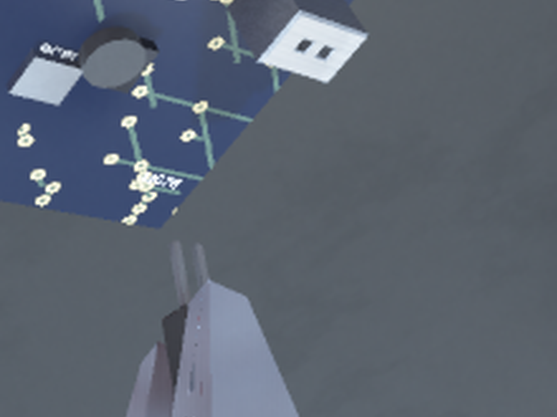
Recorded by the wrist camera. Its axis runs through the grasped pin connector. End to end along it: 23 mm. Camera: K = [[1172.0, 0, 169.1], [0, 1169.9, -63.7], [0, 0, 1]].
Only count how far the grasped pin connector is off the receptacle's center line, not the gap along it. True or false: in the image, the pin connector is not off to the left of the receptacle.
False
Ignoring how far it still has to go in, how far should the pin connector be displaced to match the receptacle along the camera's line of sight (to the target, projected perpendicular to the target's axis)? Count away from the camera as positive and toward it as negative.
-19 mm
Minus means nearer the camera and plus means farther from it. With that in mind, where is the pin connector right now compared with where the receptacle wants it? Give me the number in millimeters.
+19 mm
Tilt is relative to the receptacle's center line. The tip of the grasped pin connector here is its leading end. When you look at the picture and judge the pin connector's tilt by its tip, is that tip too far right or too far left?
The tip is too far right.
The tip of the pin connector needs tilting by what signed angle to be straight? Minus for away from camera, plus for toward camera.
-9°
